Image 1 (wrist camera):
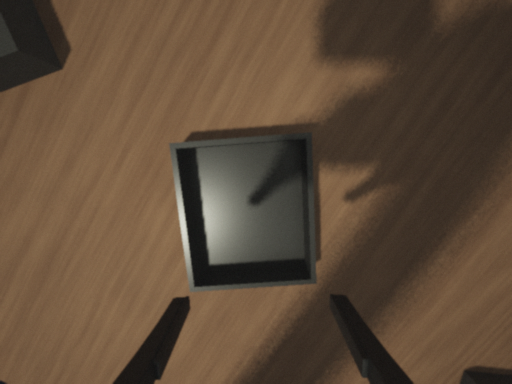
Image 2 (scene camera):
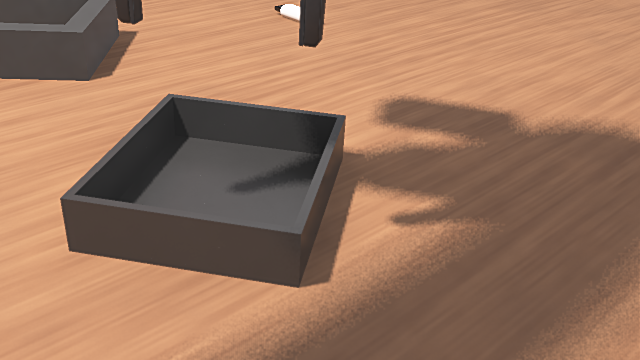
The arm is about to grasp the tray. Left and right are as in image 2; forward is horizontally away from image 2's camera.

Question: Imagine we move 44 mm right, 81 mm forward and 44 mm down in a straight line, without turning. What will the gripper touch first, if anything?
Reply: Nothing
